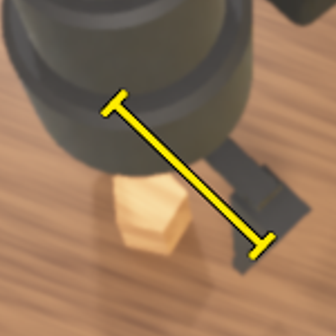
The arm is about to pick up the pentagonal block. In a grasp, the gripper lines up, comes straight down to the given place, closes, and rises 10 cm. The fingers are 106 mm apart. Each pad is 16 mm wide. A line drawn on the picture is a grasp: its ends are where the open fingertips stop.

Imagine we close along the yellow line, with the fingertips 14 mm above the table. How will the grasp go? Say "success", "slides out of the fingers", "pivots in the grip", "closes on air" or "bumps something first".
closes on air
